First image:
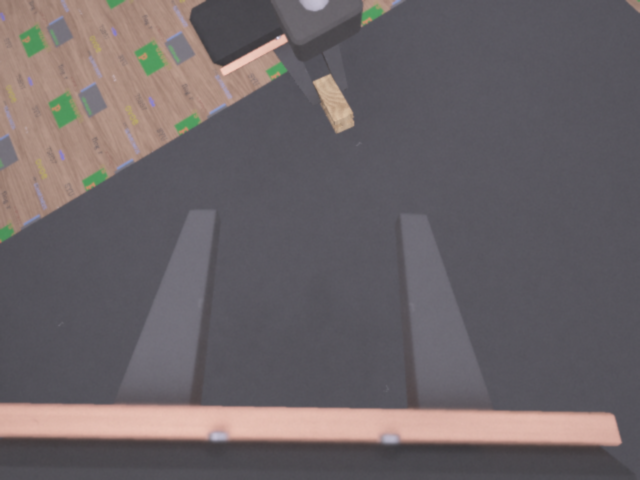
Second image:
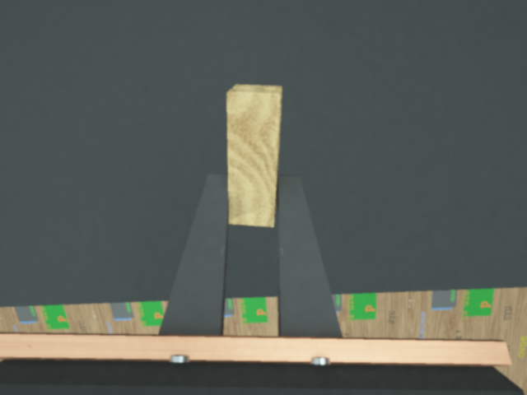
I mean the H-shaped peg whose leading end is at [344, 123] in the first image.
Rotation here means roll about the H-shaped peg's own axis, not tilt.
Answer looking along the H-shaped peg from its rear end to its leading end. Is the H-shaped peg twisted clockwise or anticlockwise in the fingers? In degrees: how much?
6.1° anticlockwise
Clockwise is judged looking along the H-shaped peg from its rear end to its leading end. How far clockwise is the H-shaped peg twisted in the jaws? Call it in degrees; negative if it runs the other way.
-6.1
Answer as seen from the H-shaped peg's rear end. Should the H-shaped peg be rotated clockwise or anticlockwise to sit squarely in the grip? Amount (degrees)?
6.1° clockwise
